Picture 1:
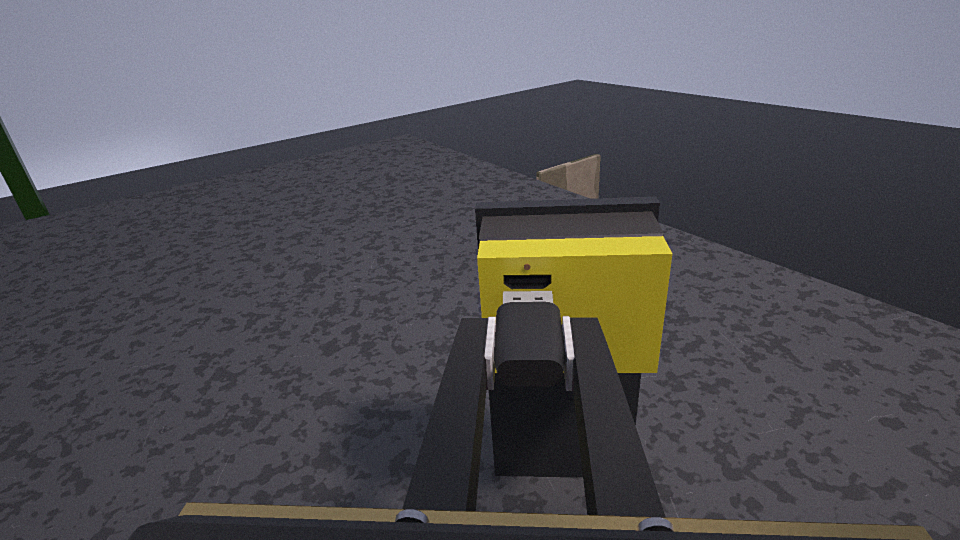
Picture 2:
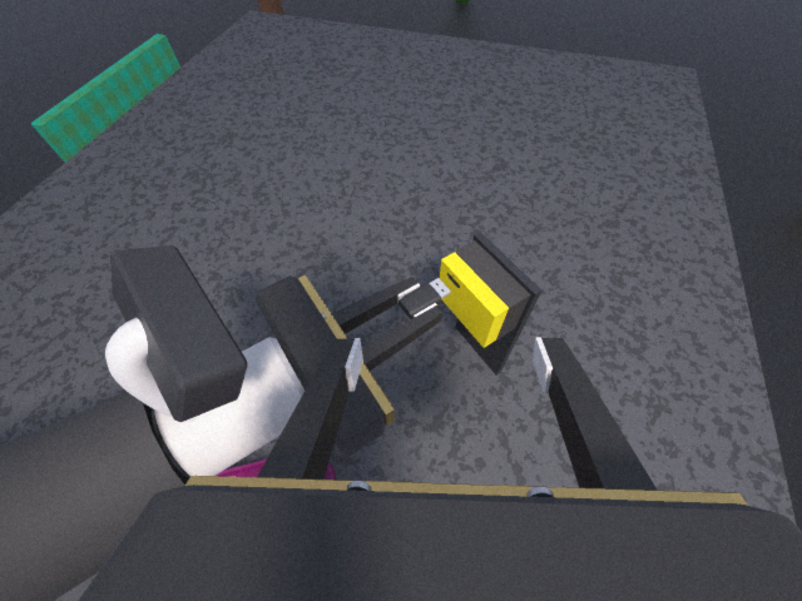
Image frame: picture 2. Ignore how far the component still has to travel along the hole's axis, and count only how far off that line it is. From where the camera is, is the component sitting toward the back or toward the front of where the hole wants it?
back
